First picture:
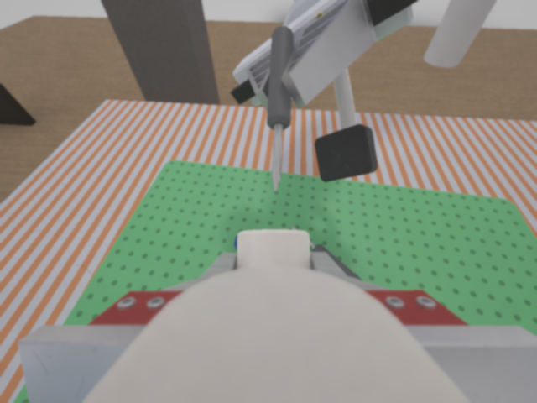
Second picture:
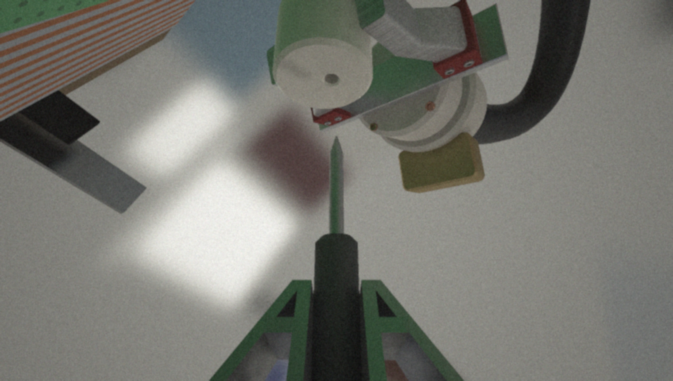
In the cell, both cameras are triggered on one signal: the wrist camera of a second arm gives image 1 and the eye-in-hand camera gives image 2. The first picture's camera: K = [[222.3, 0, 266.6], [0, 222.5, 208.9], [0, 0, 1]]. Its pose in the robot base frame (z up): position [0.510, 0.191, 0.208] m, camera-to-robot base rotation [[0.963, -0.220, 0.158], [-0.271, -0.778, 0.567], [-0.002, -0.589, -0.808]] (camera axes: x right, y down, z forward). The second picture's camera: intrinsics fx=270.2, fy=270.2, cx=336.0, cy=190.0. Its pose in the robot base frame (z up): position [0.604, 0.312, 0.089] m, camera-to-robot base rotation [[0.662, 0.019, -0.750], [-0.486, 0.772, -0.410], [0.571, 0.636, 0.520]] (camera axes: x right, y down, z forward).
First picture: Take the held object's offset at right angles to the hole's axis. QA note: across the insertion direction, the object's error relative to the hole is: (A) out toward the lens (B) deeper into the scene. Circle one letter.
A
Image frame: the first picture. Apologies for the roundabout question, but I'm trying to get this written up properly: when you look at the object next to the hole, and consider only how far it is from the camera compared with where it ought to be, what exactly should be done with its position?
Move it farther from the camera
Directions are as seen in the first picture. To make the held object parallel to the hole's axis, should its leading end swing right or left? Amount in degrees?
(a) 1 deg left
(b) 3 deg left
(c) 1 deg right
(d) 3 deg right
d
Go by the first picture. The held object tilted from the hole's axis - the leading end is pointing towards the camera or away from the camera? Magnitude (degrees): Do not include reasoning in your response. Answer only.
towards, 3 deg
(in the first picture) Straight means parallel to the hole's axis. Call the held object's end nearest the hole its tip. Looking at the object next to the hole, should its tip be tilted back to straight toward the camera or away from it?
Its tip should be tilted back away from the camera.
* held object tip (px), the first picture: (275, 191)
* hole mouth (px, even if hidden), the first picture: (279, 231)
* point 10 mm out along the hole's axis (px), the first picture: (278, 212)
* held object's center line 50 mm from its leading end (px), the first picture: (279, 102)
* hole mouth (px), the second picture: (331, 80)
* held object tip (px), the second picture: (336, 136)
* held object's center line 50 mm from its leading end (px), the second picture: (336, 288)
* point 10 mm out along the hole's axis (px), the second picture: (331, 104)
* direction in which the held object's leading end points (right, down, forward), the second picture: [0.00, -0.93, 0.37]
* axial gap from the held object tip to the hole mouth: 19.5 mm
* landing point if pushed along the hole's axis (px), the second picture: (336, 89)
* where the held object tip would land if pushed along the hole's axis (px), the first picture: (276, 231)
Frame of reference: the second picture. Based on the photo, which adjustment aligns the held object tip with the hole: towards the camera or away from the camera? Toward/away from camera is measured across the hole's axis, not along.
towards
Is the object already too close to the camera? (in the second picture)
No
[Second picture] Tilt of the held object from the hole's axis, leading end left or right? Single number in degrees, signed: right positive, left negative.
0
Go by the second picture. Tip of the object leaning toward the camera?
No
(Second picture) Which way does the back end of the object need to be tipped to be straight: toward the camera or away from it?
The back end needs to be tipped away from the camera.
